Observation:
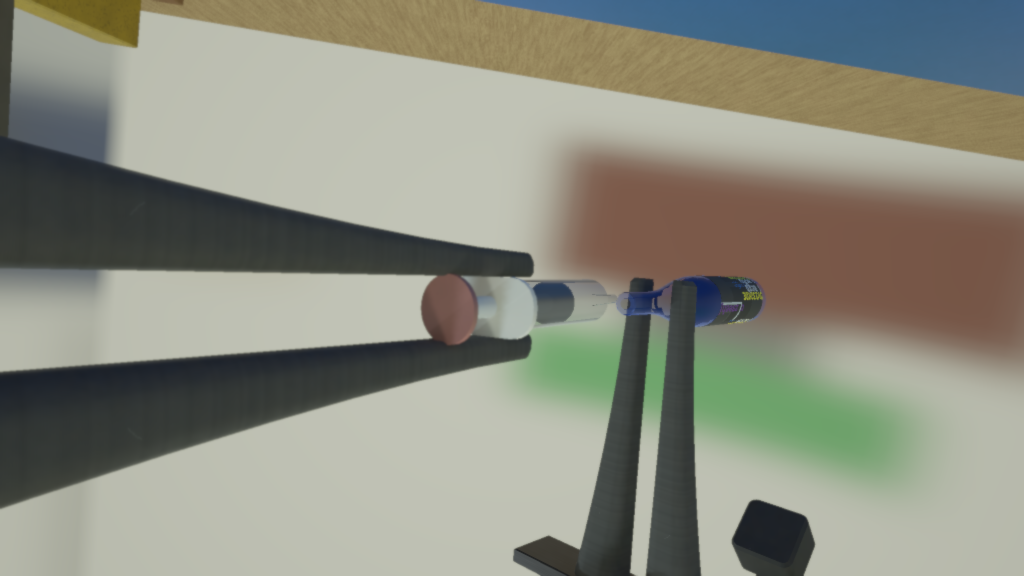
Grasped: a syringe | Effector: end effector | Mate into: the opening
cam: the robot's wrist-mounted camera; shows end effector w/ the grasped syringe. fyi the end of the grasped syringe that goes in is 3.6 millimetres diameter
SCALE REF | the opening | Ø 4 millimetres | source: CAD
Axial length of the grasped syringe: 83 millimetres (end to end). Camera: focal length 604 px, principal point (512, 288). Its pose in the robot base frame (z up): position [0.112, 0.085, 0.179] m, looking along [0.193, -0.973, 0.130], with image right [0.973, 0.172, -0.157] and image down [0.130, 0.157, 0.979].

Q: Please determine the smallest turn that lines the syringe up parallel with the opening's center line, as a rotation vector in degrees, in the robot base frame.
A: [1, 1, 8]

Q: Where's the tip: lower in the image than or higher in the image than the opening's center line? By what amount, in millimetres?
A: 1.8 mm higher

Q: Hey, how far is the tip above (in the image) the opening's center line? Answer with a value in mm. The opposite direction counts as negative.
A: +1.8

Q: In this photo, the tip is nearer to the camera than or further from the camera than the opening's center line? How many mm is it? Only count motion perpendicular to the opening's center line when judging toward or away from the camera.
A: 1.1 mm nearer

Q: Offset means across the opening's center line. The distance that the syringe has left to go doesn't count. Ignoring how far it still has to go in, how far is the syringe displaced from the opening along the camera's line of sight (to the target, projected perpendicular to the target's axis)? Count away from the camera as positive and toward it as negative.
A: -1.1 mm

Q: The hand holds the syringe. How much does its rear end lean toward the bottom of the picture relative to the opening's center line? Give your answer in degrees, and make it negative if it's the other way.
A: +1

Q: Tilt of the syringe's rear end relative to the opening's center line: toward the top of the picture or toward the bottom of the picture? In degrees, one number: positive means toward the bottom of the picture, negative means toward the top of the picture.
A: +1

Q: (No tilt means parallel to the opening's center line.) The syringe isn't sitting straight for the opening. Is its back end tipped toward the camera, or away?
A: Toward

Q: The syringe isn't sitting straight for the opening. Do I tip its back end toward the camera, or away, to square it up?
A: Away

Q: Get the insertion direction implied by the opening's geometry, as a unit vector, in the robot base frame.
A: [0.81, -0.59, -0.01]

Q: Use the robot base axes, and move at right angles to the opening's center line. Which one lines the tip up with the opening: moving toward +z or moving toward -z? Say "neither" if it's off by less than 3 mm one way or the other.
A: neither

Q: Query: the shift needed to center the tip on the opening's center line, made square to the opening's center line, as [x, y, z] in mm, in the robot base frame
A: [-0.4, -0.5, 2.0]
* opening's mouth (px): (625, 303)
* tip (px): (613, 298)
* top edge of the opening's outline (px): (625, 297)
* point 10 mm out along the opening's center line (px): (608, 304)
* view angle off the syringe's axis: 26°
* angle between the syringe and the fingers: 8°
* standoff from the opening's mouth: 8.8 mm
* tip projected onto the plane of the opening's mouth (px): (628, 298)
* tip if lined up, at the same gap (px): (610, 304)
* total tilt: 8°
